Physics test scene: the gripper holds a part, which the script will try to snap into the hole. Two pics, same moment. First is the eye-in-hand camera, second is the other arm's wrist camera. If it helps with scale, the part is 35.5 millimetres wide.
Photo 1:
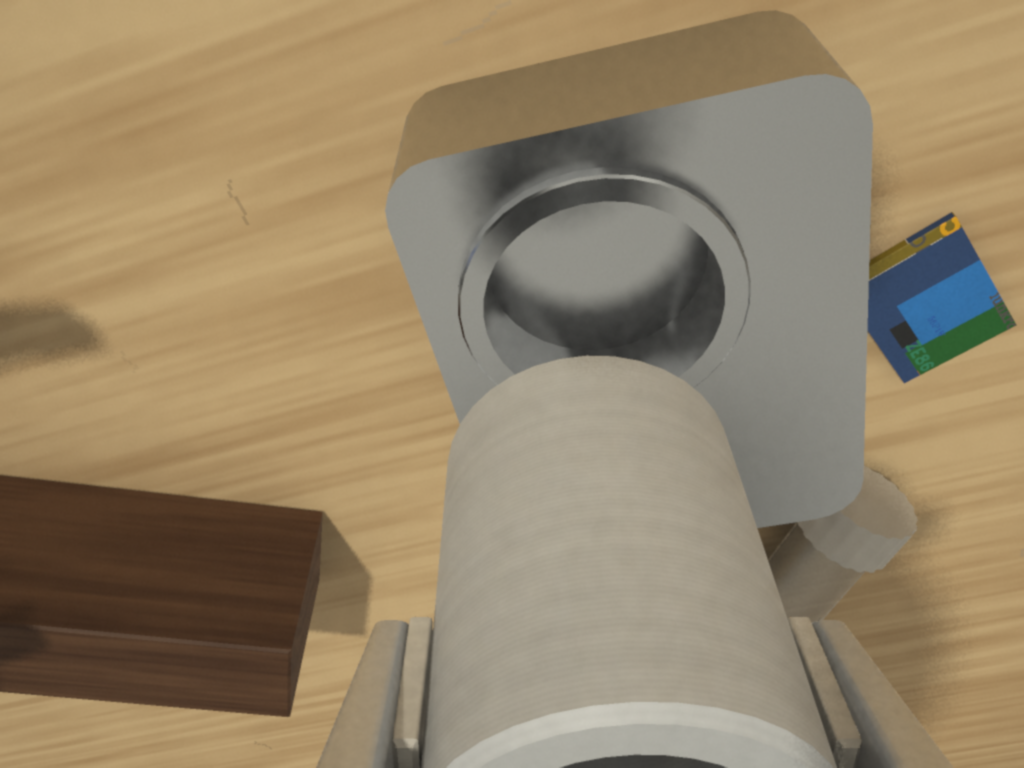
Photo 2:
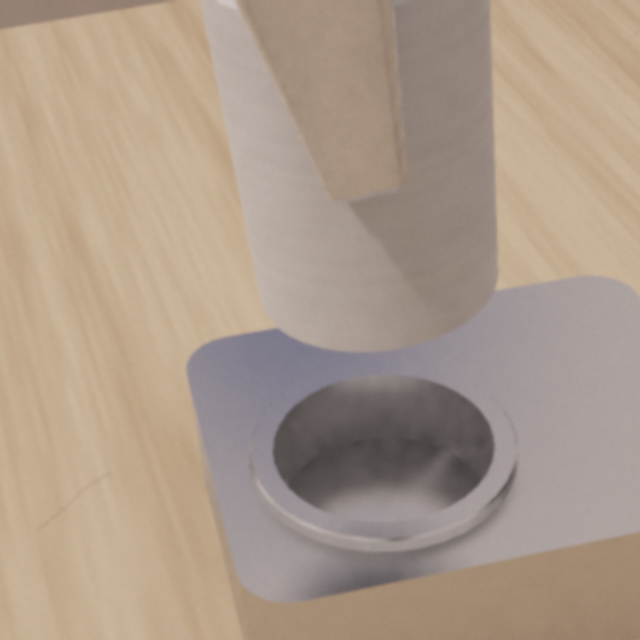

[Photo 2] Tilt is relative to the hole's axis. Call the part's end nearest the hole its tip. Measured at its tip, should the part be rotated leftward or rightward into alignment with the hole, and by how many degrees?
Leftward, 4.2°

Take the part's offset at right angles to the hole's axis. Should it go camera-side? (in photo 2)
No.

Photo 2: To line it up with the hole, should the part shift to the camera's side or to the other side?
the other side

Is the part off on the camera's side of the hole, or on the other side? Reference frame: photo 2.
the camera's side
